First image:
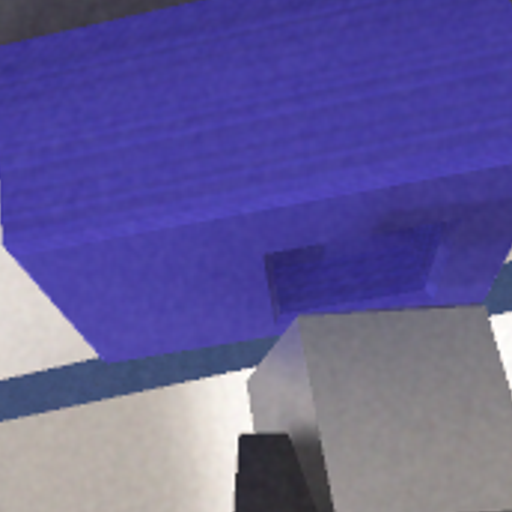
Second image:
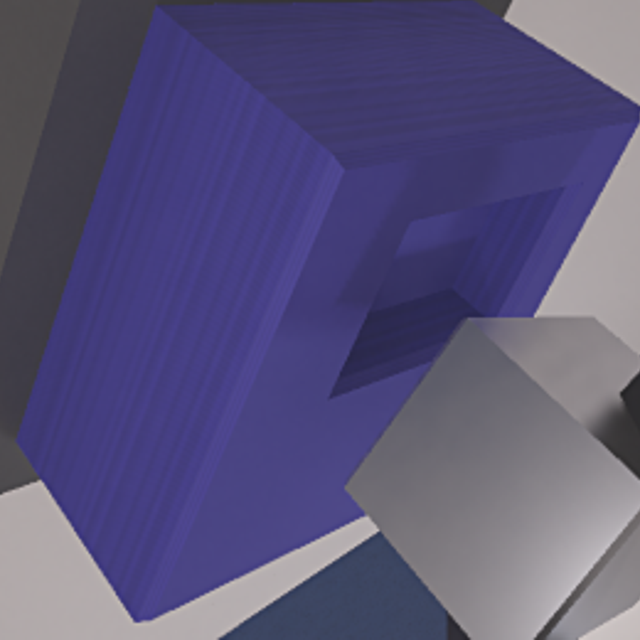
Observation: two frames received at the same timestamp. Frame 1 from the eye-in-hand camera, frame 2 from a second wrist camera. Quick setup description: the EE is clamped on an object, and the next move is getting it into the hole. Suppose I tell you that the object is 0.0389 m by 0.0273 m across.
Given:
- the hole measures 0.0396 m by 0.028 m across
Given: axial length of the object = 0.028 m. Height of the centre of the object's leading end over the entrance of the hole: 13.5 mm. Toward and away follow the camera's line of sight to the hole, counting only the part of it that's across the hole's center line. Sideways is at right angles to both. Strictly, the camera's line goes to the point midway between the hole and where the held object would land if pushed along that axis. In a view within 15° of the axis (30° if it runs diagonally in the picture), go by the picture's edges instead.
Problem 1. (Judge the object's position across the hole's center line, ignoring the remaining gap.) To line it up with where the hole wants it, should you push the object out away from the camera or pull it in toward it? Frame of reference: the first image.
Push out

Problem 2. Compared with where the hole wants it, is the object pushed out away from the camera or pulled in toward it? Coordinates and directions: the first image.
Pulled in

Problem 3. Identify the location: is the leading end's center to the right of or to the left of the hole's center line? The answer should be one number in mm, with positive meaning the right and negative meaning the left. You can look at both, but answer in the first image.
-3.6
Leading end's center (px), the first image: [351, 343]

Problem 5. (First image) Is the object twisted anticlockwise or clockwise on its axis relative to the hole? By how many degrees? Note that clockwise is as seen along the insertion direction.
15° clockwise
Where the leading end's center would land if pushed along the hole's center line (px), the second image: [403, 325]
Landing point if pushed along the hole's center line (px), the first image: [330, 263]
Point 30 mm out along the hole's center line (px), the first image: [405, 457]
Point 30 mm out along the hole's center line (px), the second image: [632, 432]
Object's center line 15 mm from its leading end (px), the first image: [373, 441]
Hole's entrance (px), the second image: [461, 285]
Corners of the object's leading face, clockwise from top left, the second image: [462, 318], [583, 316], [482, 449], [346, 478]
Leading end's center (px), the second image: [474, 391]
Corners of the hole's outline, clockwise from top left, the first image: [273, 255], [451, 223], [426, 297], [281, 321]

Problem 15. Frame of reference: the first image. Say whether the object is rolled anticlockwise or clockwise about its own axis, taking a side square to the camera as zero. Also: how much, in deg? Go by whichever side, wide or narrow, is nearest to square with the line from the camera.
19° clockwise
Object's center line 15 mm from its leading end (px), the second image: [560, 477]
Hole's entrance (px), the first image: [356, 278]
